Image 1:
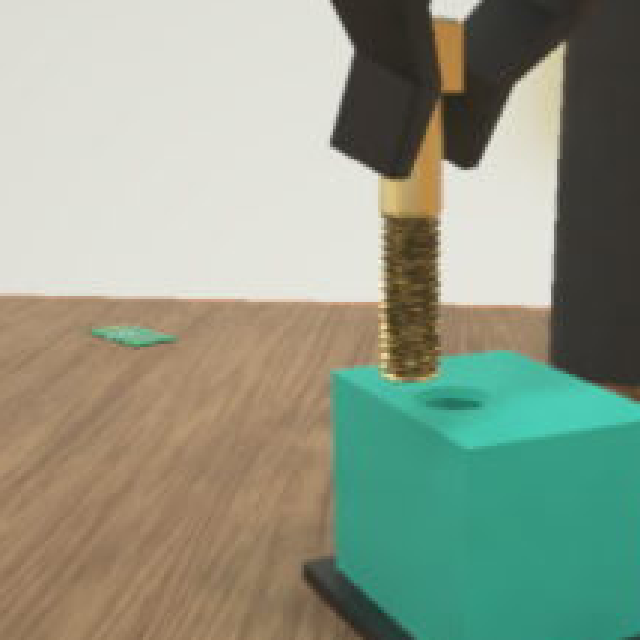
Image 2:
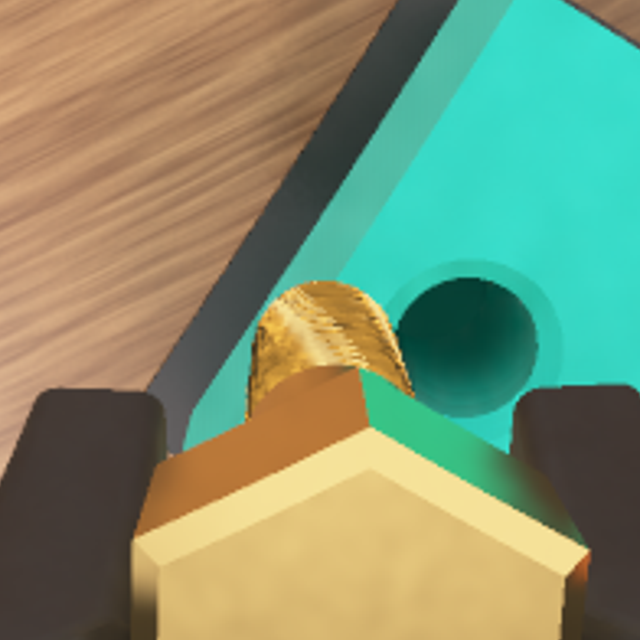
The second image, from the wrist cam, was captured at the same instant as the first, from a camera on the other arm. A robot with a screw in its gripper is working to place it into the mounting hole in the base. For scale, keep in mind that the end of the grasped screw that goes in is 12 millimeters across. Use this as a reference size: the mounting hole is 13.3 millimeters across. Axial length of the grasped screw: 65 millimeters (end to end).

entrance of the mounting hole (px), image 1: (452, 397)
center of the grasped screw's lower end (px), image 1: (410, 375)
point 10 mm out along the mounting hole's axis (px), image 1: (453, 350)
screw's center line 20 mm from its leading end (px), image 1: (410, 272)
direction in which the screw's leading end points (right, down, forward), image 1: [-0.02, 0.94, 0.35]
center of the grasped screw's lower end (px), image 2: (324, 346)
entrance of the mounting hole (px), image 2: (468, 353)
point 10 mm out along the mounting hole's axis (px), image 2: (482, 379)
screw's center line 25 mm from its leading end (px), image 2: (332, 425)
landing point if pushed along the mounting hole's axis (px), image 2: (322, 328)
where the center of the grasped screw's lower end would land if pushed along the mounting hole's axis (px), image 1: (410, 411)

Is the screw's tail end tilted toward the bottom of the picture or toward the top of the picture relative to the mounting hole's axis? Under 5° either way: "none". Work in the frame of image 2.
none

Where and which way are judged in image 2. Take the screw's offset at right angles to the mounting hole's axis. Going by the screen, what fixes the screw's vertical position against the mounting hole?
Bring it lower

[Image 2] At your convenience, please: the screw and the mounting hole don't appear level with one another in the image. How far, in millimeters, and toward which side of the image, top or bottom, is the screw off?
Toward the top, 3 mm

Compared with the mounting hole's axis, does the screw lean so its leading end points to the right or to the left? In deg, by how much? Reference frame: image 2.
0°
